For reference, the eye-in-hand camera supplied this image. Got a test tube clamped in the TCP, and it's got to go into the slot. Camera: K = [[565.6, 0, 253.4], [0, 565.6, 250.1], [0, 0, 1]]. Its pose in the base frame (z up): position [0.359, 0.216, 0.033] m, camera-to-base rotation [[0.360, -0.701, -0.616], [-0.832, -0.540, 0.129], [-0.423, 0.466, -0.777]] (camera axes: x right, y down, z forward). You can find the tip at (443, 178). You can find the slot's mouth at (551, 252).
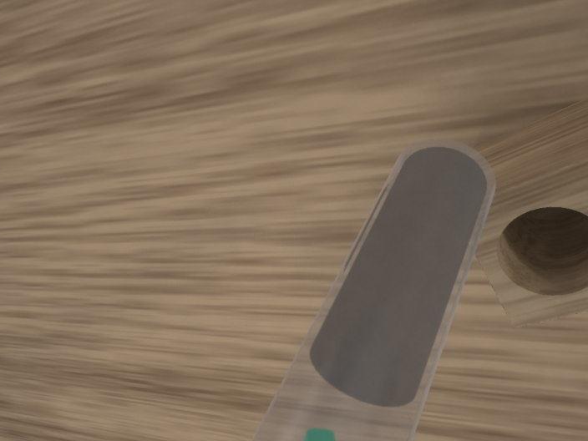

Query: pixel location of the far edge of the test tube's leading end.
(441, 211)
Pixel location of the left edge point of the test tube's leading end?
(399, 170)
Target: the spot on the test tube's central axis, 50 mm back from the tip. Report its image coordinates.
(389, 305)
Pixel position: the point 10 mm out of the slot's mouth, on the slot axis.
(550, 268)
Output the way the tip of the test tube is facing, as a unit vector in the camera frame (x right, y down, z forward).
[0.45, -0.68, 0.57]
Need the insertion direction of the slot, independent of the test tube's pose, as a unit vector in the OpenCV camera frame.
[0.42, -0.47, 0.78]
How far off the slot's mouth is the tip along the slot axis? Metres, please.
0.014 m
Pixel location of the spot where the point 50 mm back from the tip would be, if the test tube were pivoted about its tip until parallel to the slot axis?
(407, 260)
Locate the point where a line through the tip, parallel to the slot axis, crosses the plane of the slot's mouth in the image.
(450, 162)
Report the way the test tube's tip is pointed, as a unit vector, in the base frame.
[0.29, 0.07, -0.95]
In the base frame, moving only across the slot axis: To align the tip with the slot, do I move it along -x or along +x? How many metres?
-x, 0.008 m
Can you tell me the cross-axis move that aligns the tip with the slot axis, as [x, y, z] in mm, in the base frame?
[-8.5, -41.0, 0.0]
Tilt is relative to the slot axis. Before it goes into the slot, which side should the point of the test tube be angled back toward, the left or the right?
It should be angled back toward the left.
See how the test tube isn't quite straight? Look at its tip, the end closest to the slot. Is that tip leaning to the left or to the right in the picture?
Right
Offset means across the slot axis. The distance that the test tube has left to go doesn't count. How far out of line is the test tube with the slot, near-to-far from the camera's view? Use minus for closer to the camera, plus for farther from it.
-25 mm
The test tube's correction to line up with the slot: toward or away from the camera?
Away
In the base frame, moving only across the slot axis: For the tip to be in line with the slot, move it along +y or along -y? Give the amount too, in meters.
-y, 0.041 m
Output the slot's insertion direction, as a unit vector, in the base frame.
[0.00, 0.00, -1.00]
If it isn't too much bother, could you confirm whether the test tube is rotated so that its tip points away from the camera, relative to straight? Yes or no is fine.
No
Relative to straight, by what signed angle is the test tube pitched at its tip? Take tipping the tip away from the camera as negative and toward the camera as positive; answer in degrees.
+16.9°
